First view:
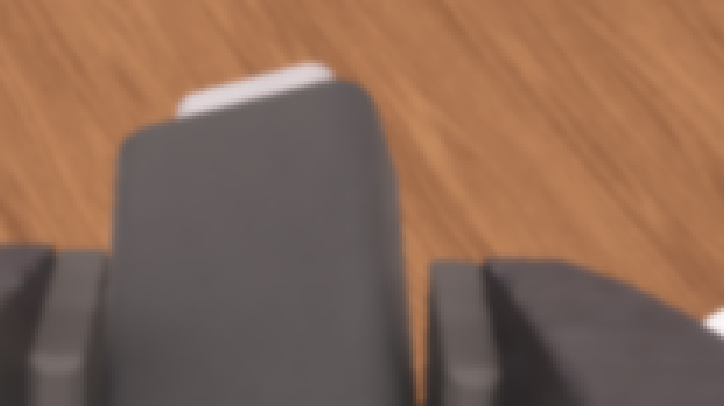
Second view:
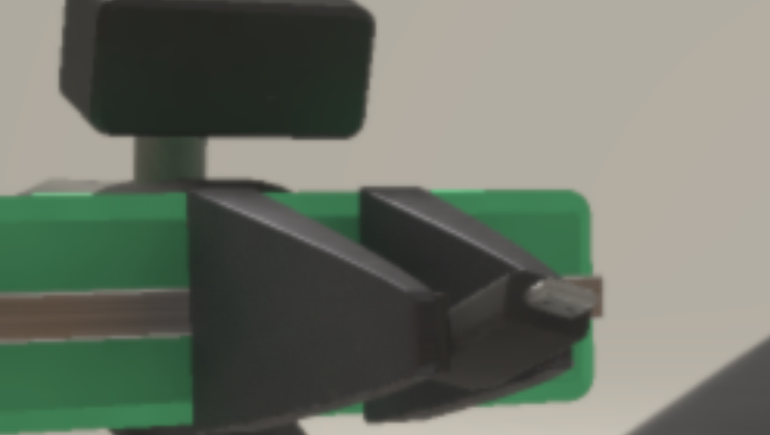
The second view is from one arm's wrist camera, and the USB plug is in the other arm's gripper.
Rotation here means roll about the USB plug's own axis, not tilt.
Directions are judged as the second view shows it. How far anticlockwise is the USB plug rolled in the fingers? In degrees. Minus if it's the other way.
-17.4
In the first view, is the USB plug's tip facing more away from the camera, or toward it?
away
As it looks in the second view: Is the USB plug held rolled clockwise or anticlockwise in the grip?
clockwise
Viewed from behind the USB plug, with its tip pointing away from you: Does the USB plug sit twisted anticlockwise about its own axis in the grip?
yes
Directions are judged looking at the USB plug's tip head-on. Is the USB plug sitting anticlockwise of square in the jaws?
no
